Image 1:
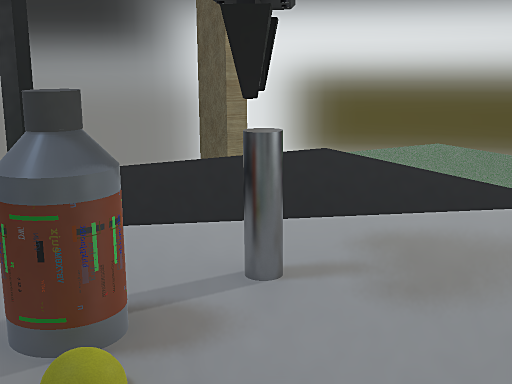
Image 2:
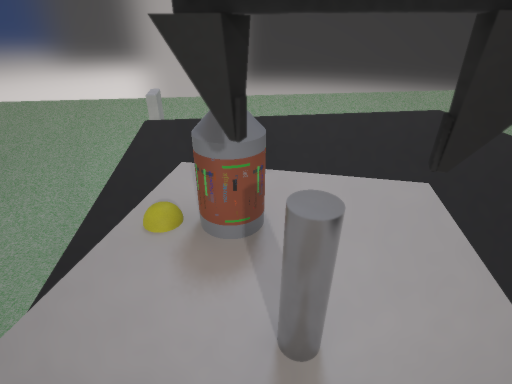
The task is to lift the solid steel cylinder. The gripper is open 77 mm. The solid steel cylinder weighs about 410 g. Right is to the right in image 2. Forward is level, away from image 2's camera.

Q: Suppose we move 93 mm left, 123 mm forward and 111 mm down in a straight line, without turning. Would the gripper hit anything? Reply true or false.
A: true
